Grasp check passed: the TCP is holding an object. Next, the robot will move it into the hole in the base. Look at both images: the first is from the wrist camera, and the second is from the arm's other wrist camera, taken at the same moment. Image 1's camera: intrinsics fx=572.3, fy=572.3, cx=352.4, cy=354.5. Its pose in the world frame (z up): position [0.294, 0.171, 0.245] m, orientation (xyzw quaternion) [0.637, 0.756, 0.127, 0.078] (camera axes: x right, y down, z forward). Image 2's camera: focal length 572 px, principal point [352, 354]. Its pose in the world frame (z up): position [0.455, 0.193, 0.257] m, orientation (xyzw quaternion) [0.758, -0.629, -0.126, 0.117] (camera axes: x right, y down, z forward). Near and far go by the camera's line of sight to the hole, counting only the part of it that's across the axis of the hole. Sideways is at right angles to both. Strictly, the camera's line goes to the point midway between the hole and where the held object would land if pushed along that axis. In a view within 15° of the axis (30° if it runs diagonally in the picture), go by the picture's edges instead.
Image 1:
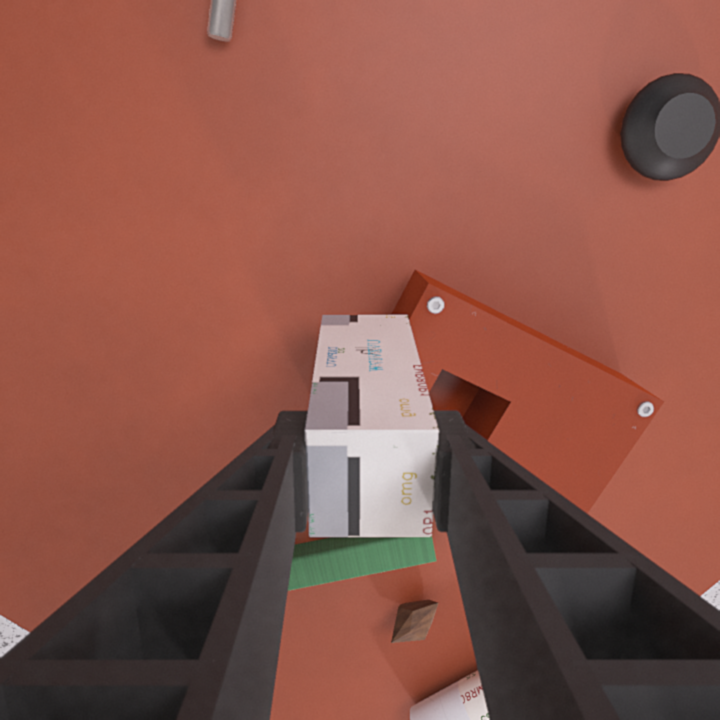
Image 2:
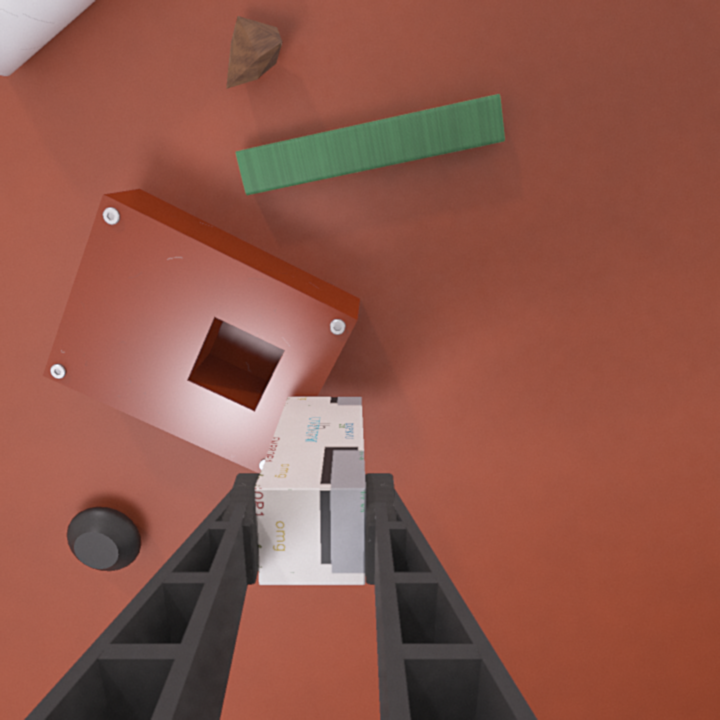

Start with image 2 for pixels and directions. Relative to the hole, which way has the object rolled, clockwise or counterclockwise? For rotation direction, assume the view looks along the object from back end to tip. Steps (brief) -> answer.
Across its tip, its midline runs from [288, 431] to [361, 431]
Matched to the hole, that would run from [292, 415] to [357, 446]
So it's rolled about 27° counterclockwise
Answer: Counterclockwise
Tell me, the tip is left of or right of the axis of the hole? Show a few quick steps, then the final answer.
Tip at [324, 431], hole at [235, 365]
Gap along the axis ≈ 2.2 mm
Pushed straight in, it lands at [325, 428]
Its miss has a component of 107.1 px right
Scale that way ≈ 2.55 px/mm
Offset = 107.1 / 2.55 = 42.0 mm
Answer: Right
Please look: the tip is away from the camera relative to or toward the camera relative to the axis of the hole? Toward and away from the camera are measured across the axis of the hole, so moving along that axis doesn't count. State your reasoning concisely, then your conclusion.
Image 2: tip at [324, 431], hole at [235, 365]
Image 1: tip at [364, 353], hole at [457, 419]
Let g be the gap along the axis, d the offset away from image 2's camera, and s the offset to the right in image 2
s ≈ 42.0 mm
In image 2 it looks 2.7 mm out along the axis: 0.42 g + 0.88 d - 0.2 s = 2.7
In image 1 it looks -34.8 mm out along the axis: 0.45 g - 0.56 d - 0.7 s = -34.8
Solving: g = 2.3 mm, d = 11.5 mm
Answer: Away
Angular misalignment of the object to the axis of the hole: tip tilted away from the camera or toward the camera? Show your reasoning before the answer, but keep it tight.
Tip at [324, 431]
50 mm back along its center line: [317, 490]
If it were straight, that would be at [310, 504]
The difference has a component of 15.4 px toward the camera
At about 2.75 px/mm, that's 15.4 / 2.75 = 5.6 mm
Its back end leans asin(5.6 / 50) = 6° that way, so its tip points away from the camera
Answer: Away
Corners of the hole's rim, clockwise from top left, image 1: [442, 368], [511, 401], [471, 466], [403, 436]
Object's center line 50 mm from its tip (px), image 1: [368, 425]
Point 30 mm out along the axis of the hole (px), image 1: [477, 456]
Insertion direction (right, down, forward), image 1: [-0.04, -0.29, 0.96]
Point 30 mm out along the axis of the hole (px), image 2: [214, 397]
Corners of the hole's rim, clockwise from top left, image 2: [214, 316], [285, 350], [254, 412], [186, 380]
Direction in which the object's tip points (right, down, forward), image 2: [0.00, -0.24, 0.97]
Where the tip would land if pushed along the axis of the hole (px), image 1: [364, 351]
